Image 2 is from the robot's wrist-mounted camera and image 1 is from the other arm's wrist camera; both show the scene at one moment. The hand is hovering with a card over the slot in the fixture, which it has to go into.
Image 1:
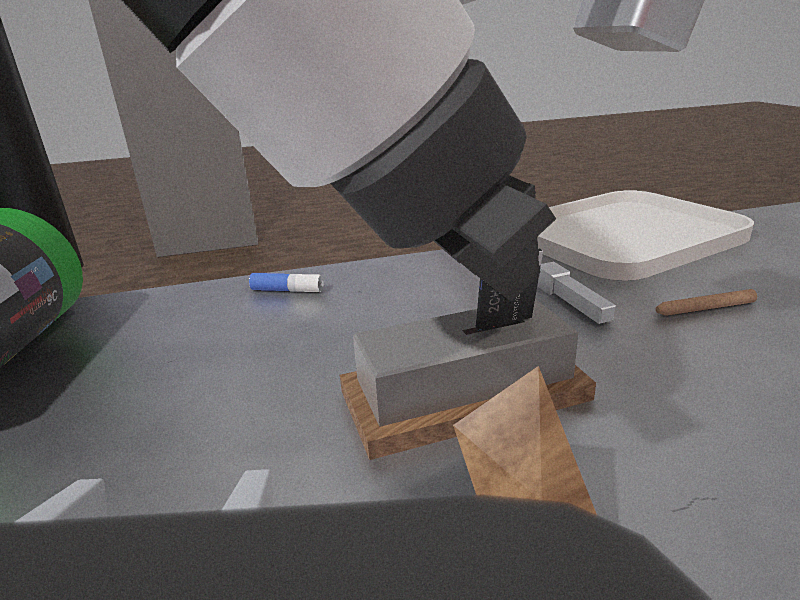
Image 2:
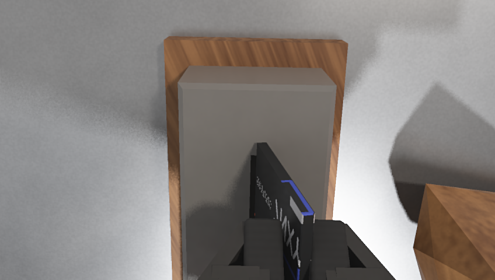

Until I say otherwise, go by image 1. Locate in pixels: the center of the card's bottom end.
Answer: (503, 322)
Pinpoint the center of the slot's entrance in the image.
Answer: (493, 326)
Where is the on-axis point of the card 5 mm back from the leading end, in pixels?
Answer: (505, 313)
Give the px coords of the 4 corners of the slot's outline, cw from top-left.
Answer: (461, 330), (520, 317), (525, 322), (466, 334)
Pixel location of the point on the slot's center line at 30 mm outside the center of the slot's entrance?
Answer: (495, 255)
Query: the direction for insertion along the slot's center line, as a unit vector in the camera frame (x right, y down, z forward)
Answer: [0.05, 0.89, 0.44]
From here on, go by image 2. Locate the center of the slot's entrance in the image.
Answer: (258, 208)
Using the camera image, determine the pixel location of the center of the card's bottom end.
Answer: (259, 192)
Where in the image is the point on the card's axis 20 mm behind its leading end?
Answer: (283, 240)
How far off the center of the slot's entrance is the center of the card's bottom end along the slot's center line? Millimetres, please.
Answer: 0.6 mm
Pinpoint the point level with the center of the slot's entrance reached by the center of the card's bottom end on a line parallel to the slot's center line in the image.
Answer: (259, 191)
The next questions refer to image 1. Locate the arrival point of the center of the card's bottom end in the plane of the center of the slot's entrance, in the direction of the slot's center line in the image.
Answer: (503, 324)
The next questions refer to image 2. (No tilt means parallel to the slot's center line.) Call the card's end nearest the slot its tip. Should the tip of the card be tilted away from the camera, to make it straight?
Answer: Yes
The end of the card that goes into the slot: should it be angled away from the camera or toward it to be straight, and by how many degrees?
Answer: Away from the camera, 2°
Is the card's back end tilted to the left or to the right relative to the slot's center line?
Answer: right
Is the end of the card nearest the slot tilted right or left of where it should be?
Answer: left
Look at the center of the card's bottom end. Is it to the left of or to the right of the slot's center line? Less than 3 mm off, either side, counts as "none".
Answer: none
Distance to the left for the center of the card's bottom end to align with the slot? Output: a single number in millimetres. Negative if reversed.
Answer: 0.5
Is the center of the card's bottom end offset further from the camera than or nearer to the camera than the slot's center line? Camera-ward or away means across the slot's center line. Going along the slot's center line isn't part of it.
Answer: nearer
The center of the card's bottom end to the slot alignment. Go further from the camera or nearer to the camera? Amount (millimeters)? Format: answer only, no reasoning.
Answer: 4.3 mm further
